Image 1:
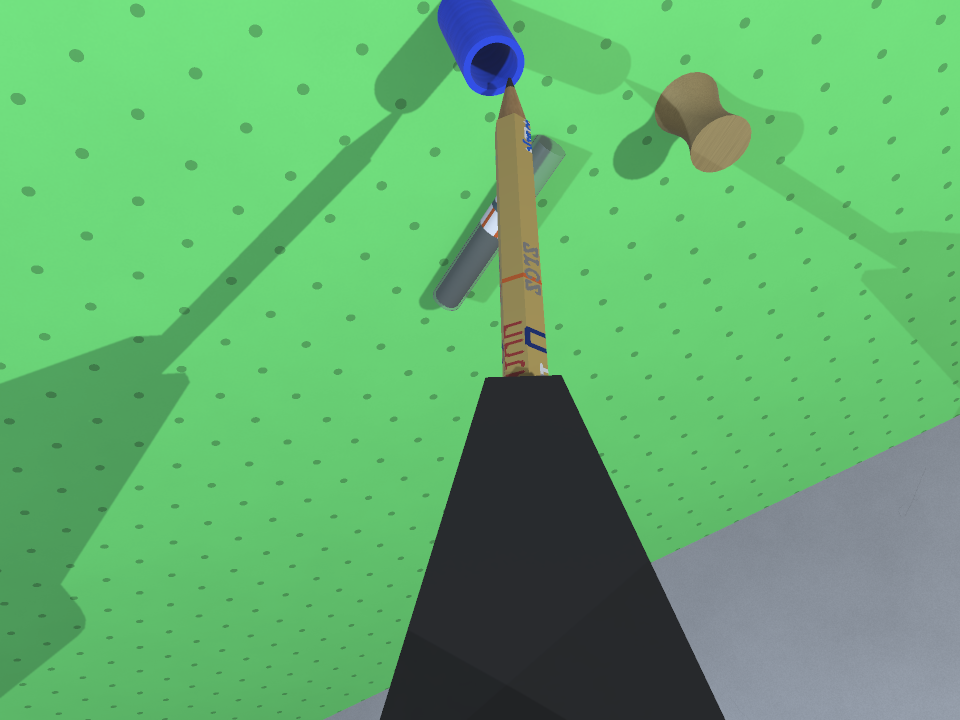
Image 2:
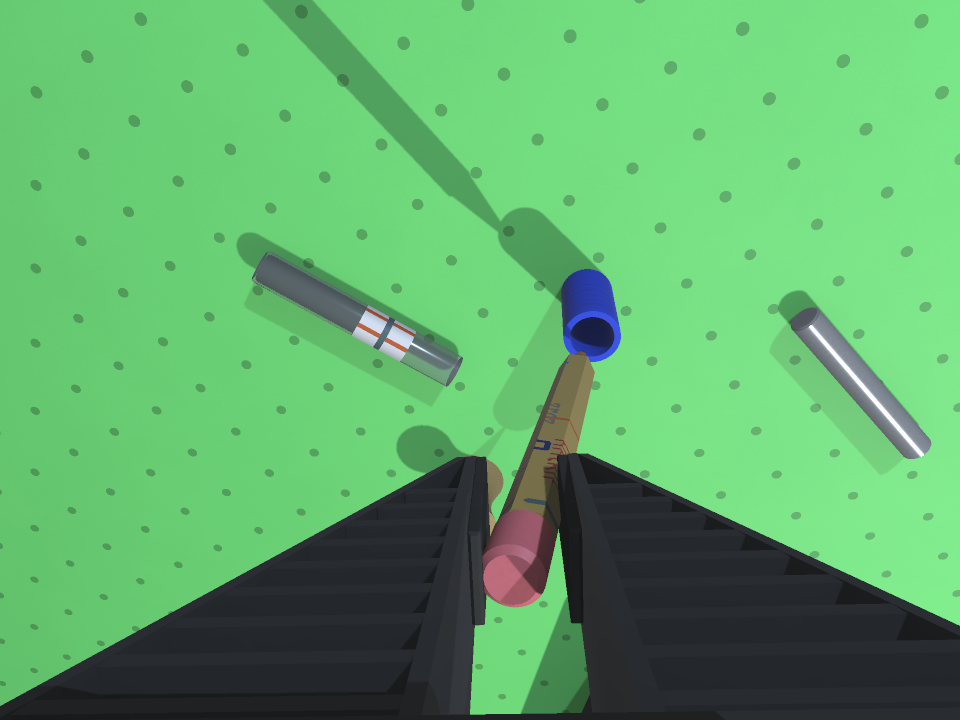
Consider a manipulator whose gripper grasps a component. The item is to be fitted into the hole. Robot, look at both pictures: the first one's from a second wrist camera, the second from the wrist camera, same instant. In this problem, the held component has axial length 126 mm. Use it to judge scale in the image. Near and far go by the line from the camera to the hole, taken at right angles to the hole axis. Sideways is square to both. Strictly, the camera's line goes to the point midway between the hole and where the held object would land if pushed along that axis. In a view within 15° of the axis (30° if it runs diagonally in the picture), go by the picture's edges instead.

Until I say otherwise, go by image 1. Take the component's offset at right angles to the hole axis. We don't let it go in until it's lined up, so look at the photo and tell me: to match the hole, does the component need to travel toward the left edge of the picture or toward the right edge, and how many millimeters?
Toward the left edge, 2 mm

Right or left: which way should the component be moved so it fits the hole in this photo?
left

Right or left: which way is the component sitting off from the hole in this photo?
right

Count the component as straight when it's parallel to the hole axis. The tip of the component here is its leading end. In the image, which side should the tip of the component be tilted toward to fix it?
Left

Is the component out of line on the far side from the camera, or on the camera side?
On the far side from the camera, 4 mm.
